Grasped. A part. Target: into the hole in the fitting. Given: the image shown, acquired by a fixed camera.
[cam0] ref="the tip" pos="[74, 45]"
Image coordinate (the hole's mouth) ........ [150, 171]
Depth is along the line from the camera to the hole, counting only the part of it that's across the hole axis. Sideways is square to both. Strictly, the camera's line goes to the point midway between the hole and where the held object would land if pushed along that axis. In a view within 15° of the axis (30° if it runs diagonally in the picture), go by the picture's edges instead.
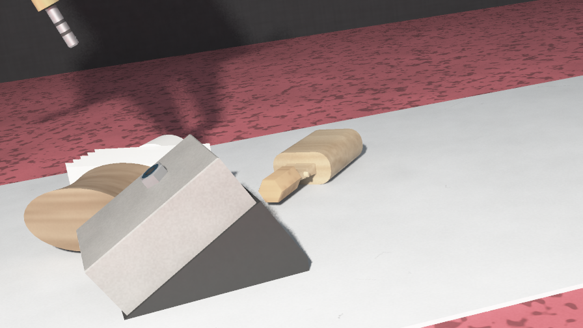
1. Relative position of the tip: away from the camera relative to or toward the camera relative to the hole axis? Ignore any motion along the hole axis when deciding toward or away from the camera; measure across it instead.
away
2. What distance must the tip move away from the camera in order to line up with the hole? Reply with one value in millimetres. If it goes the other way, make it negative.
-2.9
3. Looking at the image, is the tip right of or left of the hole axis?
right
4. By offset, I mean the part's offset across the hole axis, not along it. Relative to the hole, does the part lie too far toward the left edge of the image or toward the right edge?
It lies too far toward the right edge.
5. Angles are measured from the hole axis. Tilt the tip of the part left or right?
Right
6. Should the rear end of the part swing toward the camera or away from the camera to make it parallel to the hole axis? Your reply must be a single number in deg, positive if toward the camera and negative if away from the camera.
0
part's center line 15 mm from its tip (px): [47, 2]
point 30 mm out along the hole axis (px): [88, 101]
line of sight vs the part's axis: 86°
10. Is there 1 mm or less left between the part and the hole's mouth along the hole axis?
no
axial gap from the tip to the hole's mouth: 45.4 mm
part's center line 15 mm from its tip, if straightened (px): [40, 7]
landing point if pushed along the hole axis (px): [167, 153]
